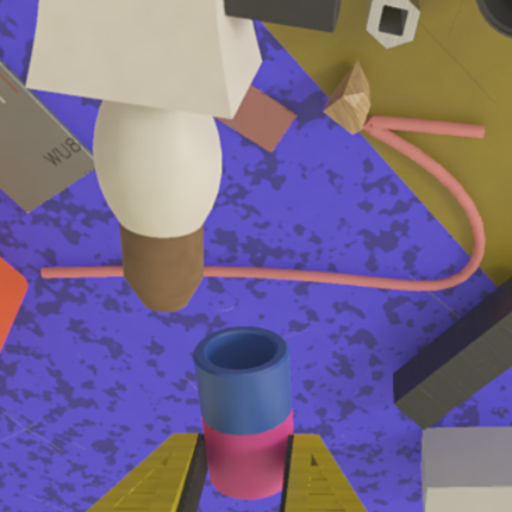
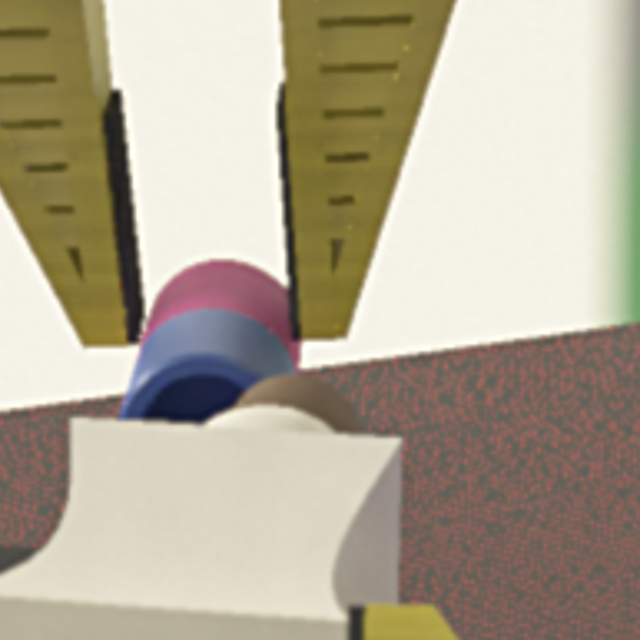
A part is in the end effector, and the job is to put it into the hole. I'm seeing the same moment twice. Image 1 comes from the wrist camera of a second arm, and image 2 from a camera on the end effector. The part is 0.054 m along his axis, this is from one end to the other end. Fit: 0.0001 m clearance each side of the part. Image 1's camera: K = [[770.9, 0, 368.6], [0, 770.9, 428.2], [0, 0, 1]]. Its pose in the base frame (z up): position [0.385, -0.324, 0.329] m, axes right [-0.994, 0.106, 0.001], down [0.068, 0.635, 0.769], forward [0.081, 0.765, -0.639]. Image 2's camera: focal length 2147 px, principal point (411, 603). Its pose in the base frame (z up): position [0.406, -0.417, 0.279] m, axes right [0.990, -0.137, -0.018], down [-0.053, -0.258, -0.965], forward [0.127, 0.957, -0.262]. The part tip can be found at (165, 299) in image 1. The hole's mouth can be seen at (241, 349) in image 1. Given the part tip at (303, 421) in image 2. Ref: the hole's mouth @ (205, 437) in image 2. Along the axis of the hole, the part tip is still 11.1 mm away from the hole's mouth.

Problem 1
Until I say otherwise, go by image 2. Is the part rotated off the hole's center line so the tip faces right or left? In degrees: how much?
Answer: right, 6.7°

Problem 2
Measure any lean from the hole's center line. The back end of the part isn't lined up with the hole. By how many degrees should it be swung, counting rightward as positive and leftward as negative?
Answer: +6.7°
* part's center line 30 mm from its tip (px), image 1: (154, 60)
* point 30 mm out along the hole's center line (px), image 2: (172, 610)

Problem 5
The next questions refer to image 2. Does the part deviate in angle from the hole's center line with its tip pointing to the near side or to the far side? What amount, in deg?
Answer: far side, 1.7°

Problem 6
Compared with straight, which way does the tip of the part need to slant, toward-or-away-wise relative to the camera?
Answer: Toward the camera

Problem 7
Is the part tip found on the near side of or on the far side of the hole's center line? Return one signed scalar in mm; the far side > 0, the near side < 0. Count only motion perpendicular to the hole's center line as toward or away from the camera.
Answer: -7.2

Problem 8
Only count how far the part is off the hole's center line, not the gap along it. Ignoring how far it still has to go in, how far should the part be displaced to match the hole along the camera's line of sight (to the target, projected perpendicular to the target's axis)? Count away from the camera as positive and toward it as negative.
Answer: +7.2 mm
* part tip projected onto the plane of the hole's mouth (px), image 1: (175, 369)
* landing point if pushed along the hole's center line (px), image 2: (308, 367)
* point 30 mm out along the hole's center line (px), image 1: (222, 142)
